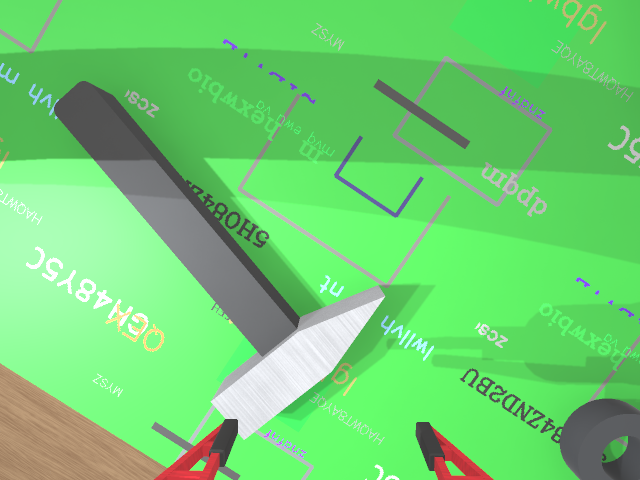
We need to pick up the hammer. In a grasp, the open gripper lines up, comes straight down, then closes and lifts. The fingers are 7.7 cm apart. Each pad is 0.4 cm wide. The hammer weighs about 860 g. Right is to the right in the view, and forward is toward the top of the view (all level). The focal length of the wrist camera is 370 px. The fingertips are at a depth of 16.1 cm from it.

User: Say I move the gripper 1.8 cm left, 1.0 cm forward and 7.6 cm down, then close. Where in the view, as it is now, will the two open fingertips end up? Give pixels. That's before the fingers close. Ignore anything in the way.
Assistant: (238, 341) and (358, 342)

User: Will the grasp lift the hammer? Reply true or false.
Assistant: false

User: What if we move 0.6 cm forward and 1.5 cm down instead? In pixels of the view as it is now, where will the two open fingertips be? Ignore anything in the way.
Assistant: (245, 394) and (408, 396)

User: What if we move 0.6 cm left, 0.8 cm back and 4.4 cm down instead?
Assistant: (247, 392) and (386, 394)
